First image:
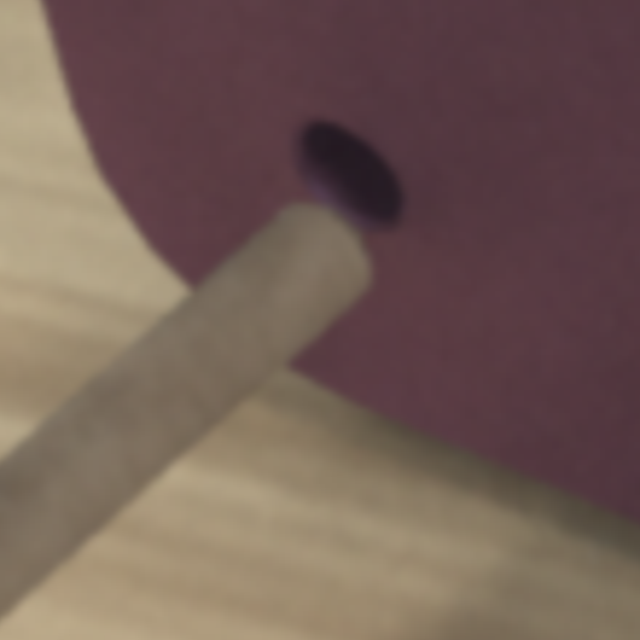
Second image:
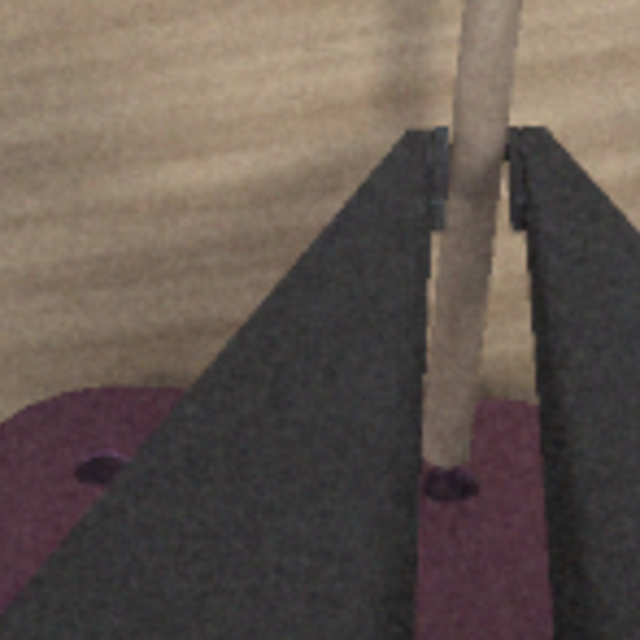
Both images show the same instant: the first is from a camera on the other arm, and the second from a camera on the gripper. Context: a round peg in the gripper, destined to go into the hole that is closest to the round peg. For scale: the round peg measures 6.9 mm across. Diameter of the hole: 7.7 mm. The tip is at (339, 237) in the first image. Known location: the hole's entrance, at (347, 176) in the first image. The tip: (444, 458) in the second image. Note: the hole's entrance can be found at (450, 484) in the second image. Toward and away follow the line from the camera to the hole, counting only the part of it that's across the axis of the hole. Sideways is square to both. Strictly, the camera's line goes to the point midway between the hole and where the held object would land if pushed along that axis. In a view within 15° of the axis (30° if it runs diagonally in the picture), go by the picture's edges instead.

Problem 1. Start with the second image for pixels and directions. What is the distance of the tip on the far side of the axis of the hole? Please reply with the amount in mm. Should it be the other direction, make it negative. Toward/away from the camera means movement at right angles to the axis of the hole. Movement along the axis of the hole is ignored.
+2.5
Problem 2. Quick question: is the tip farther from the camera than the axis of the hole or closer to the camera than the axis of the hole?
farther
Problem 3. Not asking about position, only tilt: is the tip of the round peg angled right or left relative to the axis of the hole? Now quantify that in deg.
left, 6°
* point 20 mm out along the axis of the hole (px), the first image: (151, 387)
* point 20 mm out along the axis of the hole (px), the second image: (446, 366)
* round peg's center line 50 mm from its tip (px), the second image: (479, 130)
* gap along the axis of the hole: 2.7 mm
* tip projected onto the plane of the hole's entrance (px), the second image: (444, 473)
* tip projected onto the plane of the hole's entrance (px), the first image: (365, 210)
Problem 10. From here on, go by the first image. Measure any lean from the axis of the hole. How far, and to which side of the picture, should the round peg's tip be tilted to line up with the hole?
5° to the left
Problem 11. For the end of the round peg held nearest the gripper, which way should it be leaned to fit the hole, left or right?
right
